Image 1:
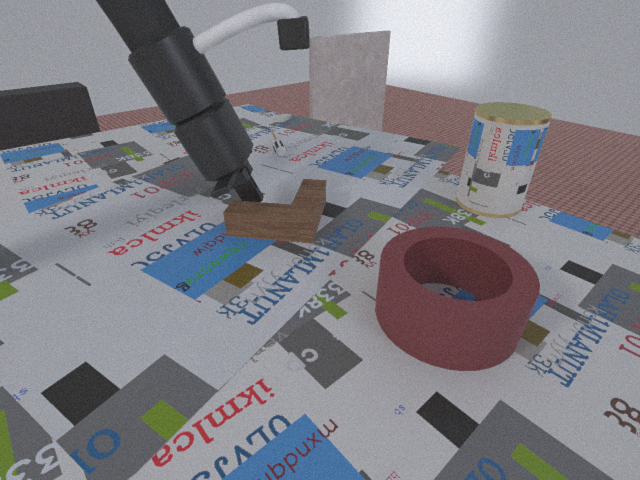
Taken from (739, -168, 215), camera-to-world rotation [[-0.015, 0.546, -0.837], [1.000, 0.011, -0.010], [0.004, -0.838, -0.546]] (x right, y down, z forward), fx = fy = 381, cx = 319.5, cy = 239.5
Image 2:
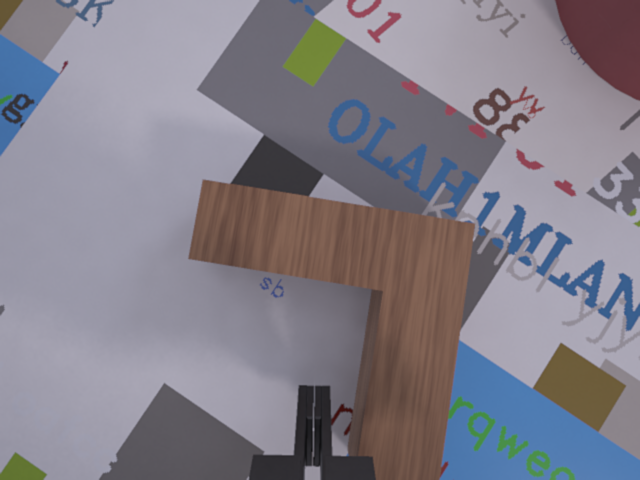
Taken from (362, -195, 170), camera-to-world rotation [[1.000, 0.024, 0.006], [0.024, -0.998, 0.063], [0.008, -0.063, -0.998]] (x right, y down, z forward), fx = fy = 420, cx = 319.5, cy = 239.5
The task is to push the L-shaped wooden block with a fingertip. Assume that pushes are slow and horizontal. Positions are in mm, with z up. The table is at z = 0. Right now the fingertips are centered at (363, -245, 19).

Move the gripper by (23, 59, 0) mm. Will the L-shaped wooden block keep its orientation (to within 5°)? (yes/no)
yes

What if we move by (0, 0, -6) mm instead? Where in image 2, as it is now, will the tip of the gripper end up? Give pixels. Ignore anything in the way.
(314, 403)

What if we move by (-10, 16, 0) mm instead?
(286, 361)

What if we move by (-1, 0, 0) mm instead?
(311, 408)

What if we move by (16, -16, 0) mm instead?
(359, 456)
